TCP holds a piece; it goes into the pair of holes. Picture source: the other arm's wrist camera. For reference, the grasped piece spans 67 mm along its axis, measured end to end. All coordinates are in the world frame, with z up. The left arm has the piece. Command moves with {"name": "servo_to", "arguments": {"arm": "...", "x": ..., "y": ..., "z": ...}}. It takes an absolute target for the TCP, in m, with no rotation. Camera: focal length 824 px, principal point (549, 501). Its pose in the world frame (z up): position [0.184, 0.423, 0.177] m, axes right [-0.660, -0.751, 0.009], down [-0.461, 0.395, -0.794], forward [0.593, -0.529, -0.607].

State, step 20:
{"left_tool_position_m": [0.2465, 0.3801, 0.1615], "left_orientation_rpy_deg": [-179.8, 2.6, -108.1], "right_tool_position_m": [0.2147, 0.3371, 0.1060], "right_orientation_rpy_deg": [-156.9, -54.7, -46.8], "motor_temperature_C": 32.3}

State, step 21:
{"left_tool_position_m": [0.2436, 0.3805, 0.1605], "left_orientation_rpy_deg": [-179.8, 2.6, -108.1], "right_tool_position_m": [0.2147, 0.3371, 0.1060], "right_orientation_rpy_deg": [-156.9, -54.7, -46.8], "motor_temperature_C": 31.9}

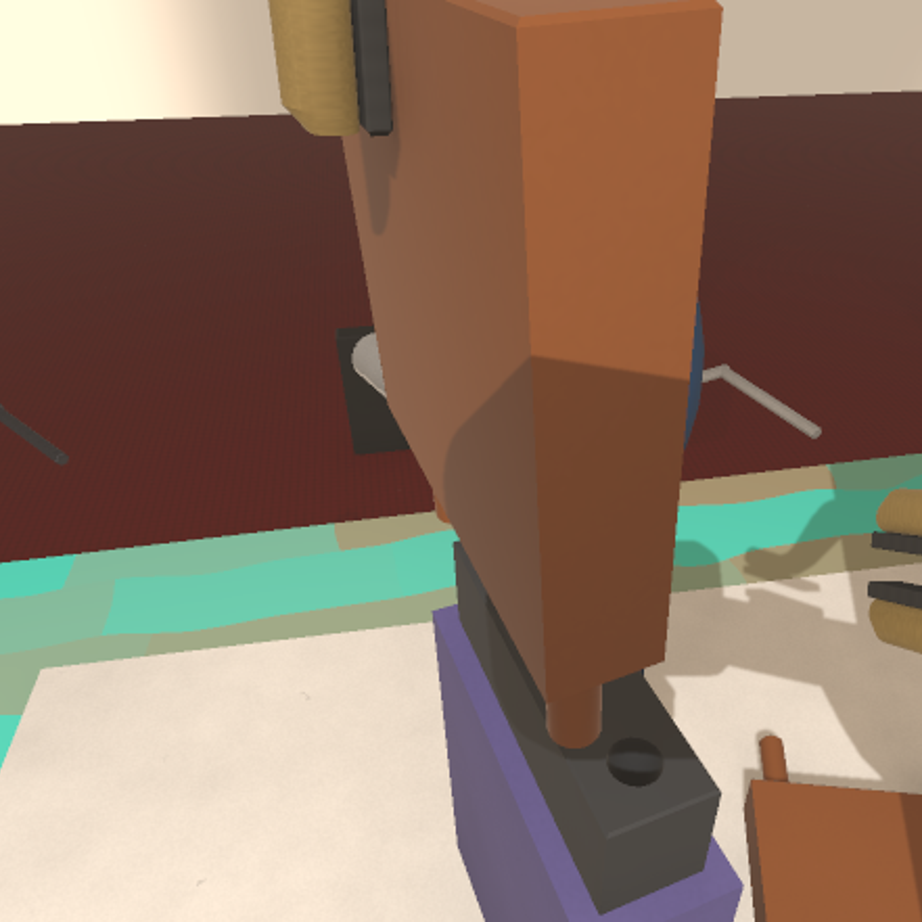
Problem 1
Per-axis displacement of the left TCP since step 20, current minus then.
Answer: [-0.0029, 0.0004, -0.0010]
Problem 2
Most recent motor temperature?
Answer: 31.9 C
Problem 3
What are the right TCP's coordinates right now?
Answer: [0.2147, 0.3371, 0.1060]
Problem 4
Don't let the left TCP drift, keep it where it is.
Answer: {"name": "servo_to", "arguments": {"arm": "left", "x": 0.2436, "y": 0.3805, "z": 0.1605}}
